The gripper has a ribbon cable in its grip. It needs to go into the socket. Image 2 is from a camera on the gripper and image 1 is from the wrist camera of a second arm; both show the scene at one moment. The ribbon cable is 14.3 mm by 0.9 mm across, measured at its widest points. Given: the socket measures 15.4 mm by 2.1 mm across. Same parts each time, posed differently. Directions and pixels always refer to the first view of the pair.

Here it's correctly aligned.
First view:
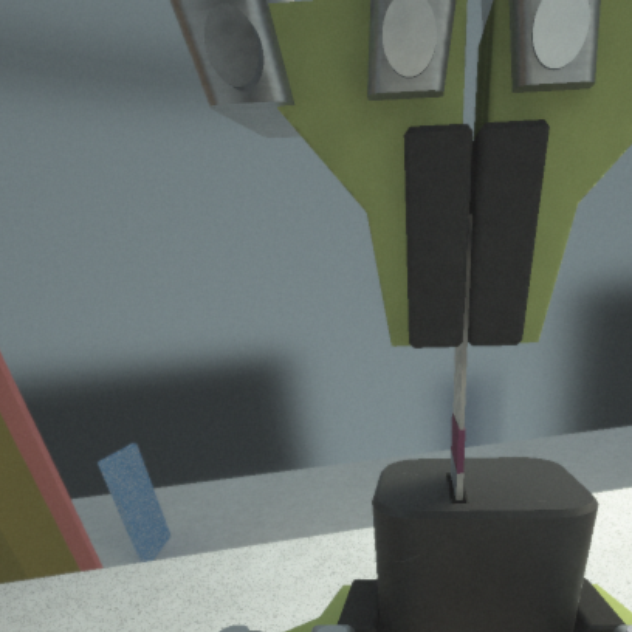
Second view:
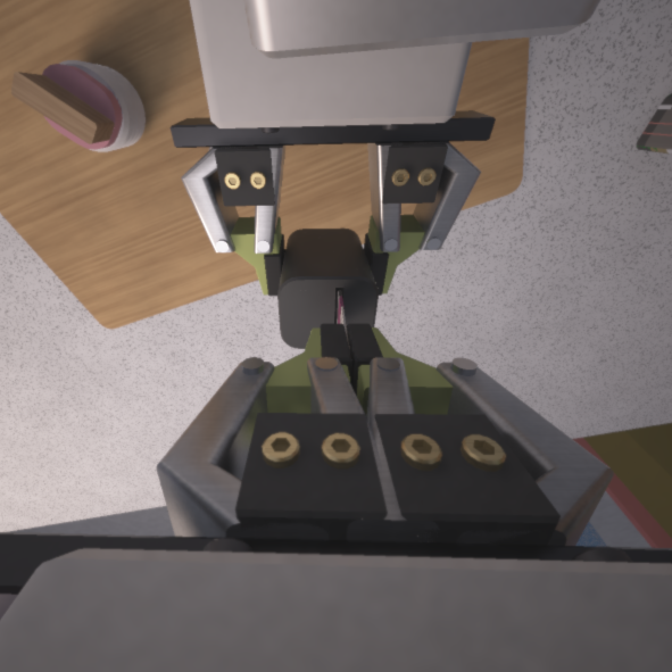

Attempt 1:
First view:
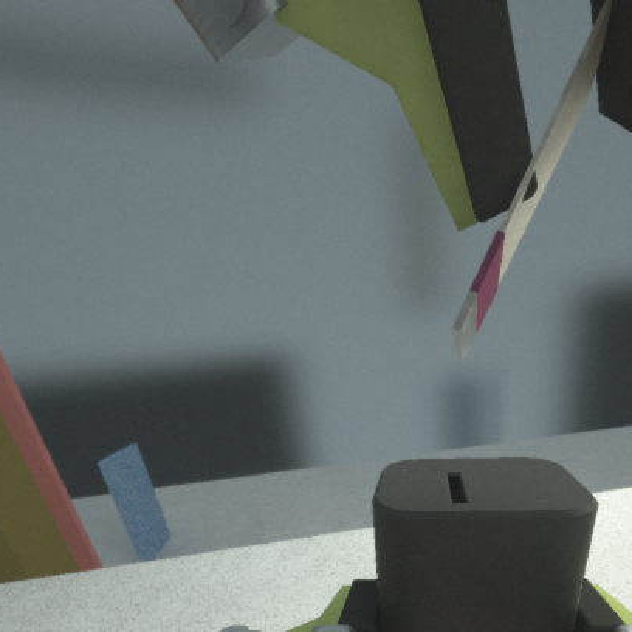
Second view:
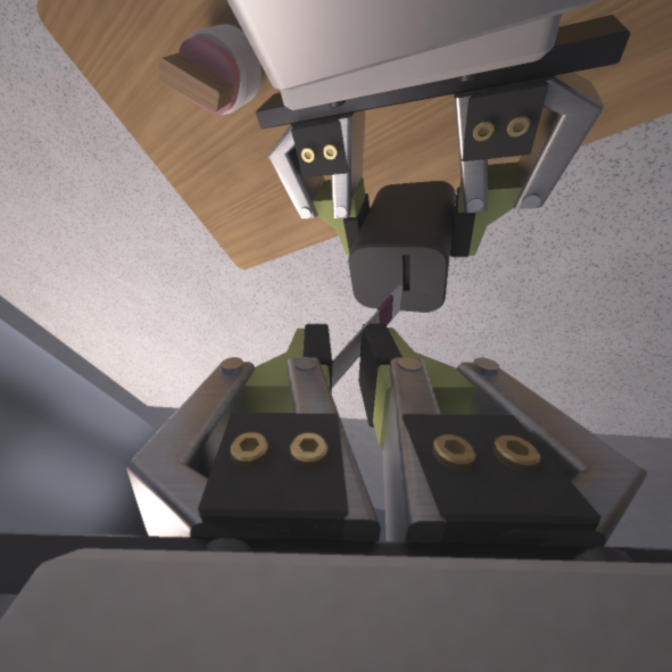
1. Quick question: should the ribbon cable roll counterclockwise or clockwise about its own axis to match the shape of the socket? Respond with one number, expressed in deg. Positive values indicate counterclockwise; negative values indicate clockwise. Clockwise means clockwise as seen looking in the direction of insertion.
10

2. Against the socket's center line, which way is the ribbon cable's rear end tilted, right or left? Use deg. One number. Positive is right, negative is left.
26

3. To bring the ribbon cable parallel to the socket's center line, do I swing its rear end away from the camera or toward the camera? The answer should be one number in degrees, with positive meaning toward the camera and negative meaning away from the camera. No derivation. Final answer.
15

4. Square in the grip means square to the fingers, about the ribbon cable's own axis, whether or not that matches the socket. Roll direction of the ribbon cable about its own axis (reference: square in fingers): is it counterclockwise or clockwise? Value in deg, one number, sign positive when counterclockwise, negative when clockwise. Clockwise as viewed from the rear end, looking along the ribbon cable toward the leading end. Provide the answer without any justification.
14

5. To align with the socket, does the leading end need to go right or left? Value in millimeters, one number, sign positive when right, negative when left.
0.3
